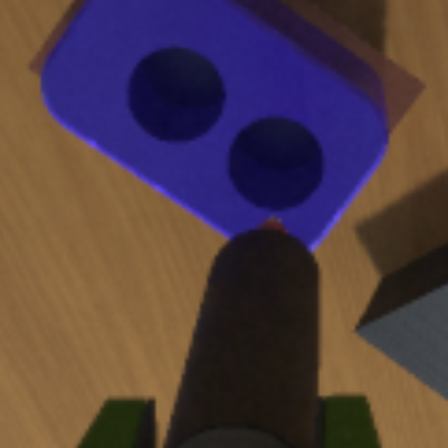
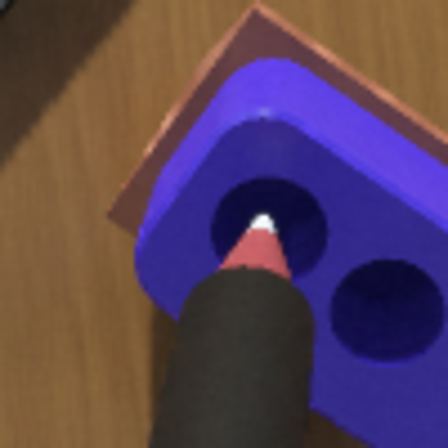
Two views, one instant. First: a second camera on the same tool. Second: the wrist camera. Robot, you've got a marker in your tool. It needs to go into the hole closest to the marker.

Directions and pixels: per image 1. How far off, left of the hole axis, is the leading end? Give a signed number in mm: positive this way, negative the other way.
-1.1
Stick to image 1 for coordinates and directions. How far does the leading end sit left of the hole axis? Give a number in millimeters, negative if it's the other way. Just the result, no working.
-1.1
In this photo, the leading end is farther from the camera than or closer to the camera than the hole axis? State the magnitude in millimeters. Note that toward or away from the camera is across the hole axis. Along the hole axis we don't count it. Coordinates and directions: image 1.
6.0 mm farther
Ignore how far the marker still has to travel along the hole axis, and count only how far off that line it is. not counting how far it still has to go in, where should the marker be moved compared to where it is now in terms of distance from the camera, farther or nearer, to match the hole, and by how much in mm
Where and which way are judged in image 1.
nearer, 6.0 mm
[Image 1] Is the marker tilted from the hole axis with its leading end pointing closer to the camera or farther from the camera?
farther
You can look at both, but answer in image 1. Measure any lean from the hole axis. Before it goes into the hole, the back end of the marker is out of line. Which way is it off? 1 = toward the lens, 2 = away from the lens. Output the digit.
1
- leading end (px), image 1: x=273, y=220
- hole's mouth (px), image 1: x=275, y=163
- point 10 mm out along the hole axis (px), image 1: x=273, y=179
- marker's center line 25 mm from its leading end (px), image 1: x=267, y=263
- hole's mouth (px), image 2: x=269, y=233
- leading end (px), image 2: x=263, y=219
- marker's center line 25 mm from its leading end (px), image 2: x=252, y=295
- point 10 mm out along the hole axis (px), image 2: x=266, y=257
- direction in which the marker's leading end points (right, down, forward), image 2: [0.01, -0.37, 0.93]
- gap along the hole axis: 12.6 mm
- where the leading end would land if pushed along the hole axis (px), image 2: x=268, y=190
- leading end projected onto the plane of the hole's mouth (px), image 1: x=276, y=199
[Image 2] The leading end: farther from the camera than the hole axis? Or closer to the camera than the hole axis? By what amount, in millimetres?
6.0 mm closer
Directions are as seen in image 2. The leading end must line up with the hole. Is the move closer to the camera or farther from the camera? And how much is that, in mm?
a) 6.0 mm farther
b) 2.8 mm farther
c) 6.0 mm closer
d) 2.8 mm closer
a
